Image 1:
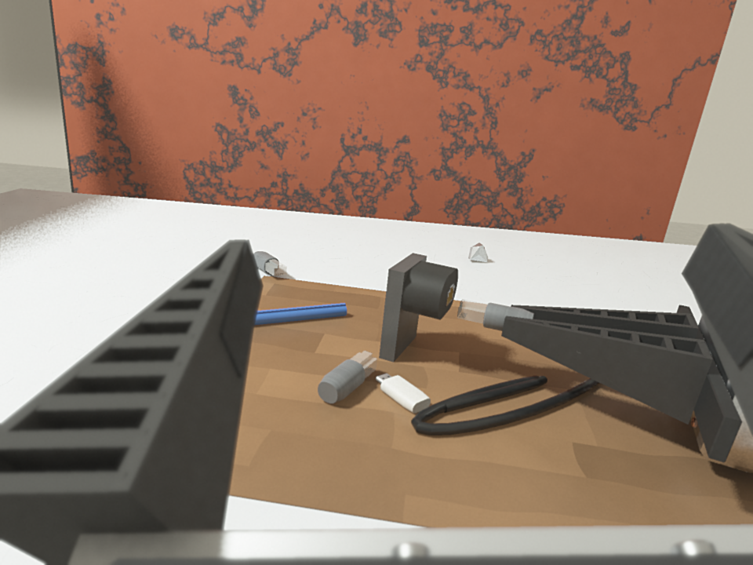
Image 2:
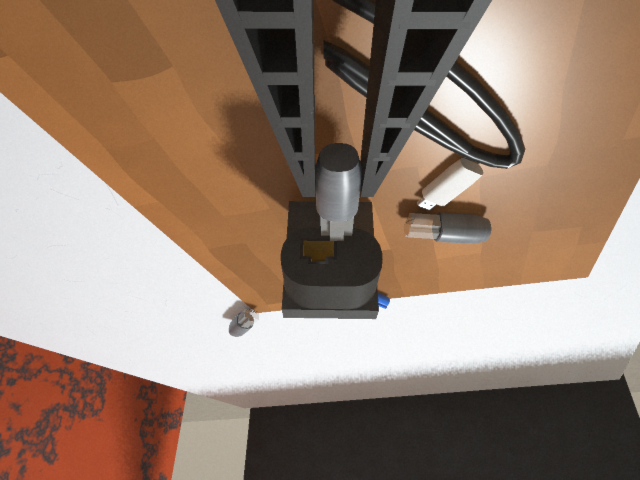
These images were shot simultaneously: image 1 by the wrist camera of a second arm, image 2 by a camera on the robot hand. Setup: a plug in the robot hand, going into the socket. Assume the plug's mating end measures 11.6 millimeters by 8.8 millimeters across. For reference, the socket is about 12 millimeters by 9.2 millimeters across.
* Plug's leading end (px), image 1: (460, 309)
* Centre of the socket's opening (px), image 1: (450, 295)
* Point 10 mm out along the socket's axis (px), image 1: (467, 299)
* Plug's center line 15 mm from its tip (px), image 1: (486, 314)
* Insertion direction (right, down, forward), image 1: [-0.91, -0.22, 0.35]
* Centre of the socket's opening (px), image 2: (318, 248)
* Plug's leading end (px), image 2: (336, 228)
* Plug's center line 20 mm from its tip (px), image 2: (337, 197)
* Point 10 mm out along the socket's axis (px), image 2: (318, 234)
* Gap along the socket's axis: 8.2 mm
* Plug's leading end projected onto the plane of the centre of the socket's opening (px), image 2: (335, 239)
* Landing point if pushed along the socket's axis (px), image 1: (446, 305)
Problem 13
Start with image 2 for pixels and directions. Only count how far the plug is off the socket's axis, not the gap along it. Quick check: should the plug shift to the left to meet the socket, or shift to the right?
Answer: It should shift to the left.
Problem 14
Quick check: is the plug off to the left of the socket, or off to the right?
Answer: It's off to the right.
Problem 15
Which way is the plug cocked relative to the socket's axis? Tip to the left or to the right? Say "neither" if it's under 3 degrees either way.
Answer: neither
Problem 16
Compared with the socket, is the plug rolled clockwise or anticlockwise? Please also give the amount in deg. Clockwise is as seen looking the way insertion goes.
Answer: 1 degree anticlockwise
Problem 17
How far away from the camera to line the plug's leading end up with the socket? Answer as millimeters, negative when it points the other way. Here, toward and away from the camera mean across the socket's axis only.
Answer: -4.2
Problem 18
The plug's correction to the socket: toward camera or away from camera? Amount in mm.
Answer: Toward camera, 4.2 mm.
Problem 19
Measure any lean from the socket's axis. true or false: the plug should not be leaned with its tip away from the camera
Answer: true
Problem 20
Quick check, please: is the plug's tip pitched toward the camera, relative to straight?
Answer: No
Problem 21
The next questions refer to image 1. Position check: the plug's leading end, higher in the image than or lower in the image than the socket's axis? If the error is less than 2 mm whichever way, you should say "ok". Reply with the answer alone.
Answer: Lower
